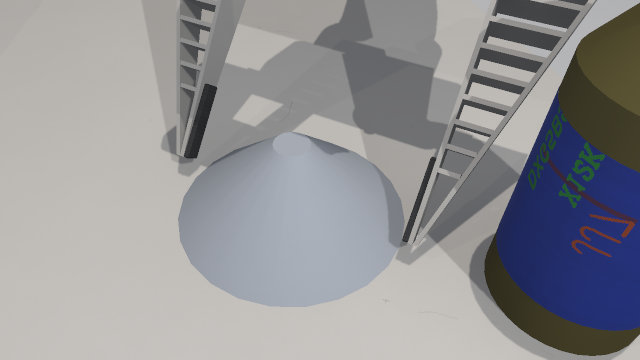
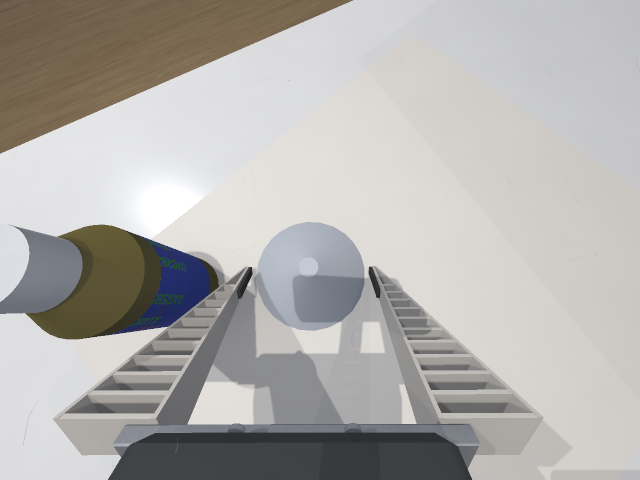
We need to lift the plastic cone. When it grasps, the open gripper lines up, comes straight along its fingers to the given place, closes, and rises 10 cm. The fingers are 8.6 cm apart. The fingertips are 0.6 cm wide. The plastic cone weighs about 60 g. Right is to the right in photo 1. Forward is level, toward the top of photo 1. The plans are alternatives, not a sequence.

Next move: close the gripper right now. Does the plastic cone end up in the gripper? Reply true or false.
false

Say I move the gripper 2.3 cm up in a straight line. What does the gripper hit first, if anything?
Nothing

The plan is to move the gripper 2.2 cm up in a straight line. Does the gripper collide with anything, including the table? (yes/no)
no

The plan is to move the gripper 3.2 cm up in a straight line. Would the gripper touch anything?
No
